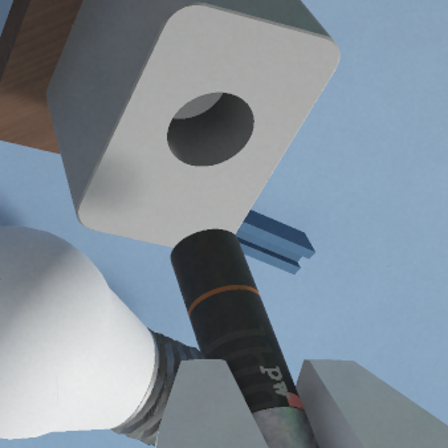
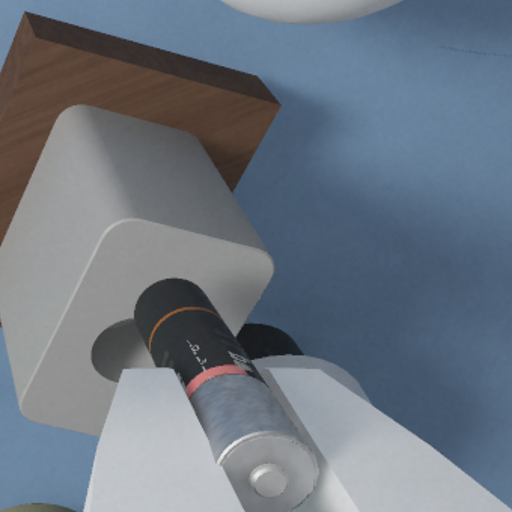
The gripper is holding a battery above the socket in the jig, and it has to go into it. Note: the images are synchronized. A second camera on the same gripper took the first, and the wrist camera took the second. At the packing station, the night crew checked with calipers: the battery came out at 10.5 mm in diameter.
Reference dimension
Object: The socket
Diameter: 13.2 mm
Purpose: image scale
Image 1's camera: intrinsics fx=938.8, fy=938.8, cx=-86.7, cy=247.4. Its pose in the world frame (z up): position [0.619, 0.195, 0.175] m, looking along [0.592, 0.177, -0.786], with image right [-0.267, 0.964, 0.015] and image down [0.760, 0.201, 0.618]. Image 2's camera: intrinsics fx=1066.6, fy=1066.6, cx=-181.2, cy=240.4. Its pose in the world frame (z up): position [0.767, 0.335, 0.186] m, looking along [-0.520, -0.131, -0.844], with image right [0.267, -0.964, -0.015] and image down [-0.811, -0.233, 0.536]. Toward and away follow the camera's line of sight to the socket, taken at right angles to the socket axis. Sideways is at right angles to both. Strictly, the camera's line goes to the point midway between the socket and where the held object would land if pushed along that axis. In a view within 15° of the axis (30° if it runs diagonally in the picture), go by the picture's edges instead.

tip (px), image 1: (203, 248)
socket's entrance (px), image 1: (210, 130)
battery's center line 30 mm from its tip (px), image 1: (265, 422)
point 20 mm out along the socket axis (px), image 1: (249, 206)
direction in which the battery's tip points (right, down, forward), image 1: [-0.08, -0.78, 0.62]
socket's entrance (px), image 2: (132, 351)
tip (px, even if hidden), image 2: (171, 311)
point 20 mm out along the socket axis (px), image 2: (165, 438)
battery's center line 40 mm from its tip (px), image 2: (255, 457)
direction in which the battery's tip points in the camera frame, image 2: [0.08, -0.33, 0.94]
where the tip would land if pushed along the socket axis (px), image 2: (153, 271)
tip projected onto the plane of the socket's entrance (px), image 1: (187, 210)

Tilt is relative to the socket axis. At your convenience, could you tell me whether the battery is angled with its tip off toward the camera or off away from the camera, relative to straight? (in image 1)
Toward

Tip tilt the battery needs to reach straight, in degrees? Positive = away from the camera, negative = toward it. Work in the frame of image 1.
+13°

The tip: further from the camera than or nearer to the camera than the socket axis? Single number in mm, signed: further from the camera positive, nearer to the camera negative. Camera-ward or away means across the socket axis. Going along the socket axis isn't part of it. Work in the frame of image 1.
12.8

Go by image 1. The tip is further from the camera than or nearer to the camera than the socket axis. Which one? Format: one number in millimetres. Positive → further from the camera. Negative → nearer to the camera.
12.8

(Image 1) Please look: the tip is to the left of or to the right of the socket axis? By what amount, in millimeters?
left, 8.1 mm
